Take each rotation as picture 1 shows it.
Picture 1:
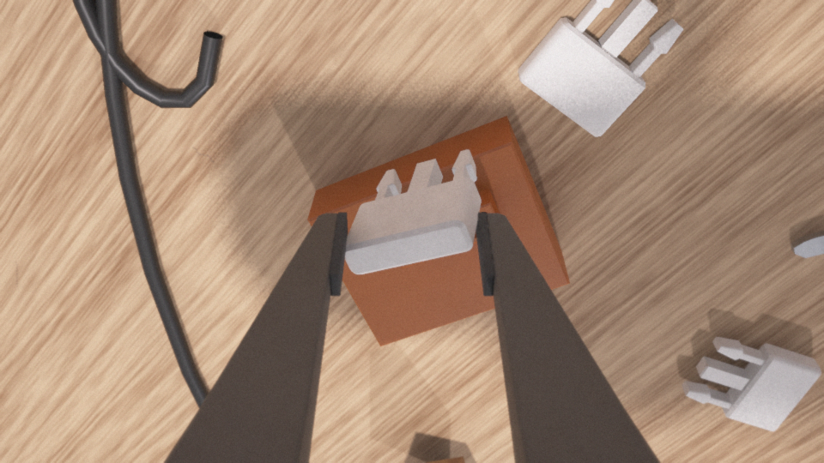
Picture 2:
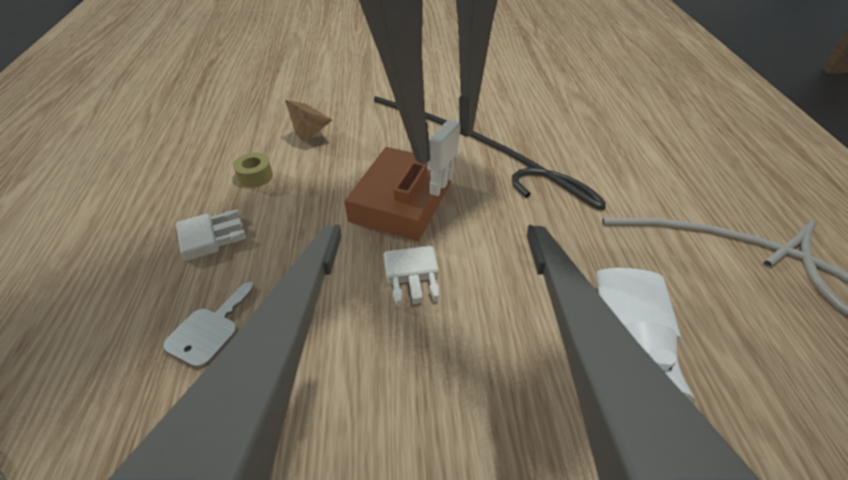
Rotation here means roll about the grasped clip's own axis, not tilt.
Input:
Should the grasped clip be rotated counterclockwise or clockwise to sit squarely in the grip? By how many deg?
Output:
Clockwise, 22 degrees
